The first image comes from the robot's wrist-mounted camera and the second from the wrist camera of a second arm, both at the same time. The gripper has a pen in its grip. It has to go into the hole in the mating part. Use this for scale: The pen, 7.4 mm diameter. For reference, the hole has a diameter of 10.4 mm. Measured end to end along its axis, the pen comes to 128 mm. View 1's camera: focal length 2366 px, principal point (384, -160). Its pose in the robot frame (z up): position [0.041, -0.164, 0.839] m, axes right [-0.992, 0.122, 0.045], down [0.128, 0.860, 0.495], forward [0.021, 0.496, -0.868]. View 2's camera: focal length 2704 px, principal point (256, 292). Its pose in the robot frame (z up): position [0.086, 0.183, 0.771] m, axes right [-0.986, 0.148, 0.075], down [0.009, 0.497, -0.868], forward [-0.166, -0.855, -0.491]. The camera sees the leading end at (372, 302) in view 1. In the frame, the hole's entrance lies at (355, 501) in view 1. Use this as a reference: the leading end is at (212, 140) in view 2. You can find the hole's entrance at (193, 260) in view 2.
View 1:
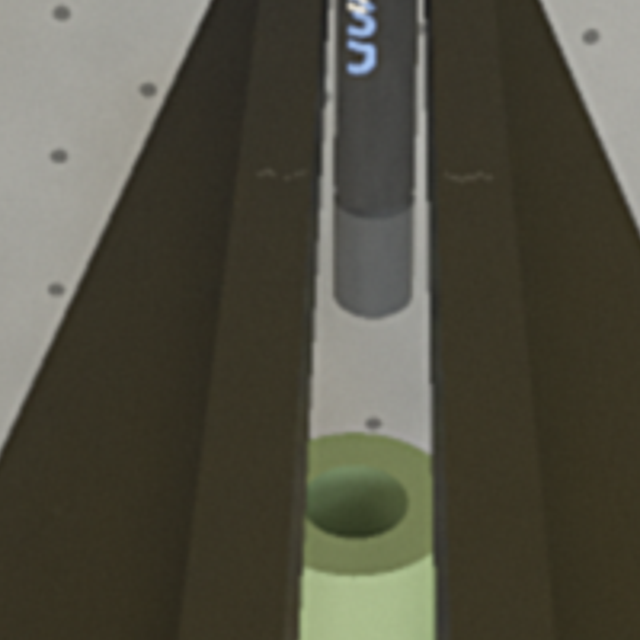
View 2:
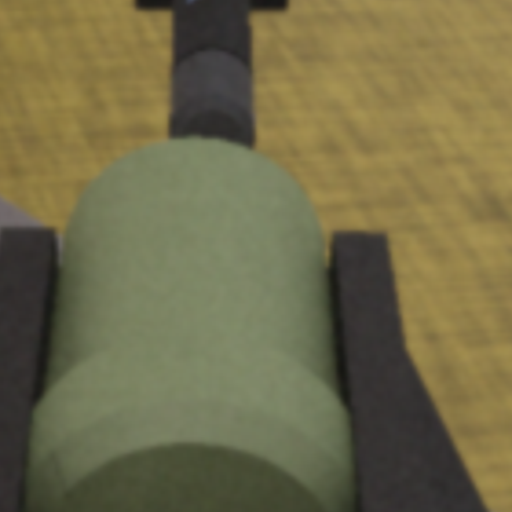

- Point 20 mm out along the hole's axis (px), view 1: (357, 335)
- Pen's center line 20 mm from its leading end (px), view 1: (375, 118)
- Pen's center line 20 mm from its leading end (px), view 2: (211, 56)
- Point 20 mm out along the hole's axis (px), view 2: (195, 157)
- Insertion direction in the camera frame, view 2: [0.01, 0.44, -0.90]
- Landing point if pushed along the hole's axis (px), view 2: (212, 260)
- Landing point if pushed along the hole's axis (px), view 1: (369, 501)
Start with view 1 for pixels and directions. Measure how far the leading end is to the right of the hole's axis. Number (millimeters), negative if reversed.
1.4
